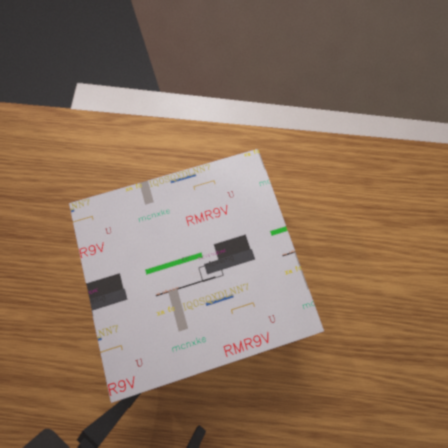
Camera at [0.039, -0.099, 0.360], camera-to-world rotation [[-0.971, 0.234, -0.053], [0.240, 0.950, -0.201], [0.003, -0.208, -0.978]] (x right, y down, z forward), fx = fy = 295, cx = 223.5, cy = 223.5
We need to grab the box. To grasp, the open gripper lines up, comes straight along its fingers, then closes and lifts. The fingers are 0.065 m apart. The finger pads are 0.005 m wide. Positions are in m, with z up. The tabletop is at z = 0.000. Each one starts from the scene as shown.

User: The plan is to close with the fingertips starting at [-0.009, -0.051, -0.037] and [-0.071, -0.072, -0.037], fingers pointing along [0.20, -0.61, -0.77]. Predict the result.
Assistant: A finger hits the table on the way in.

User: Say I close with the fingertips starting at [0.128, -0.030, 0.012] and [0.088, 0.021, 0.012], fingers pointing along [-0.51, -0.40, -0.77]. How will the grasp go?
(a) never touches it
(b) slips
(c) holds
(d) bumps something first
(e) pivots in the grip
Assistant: d
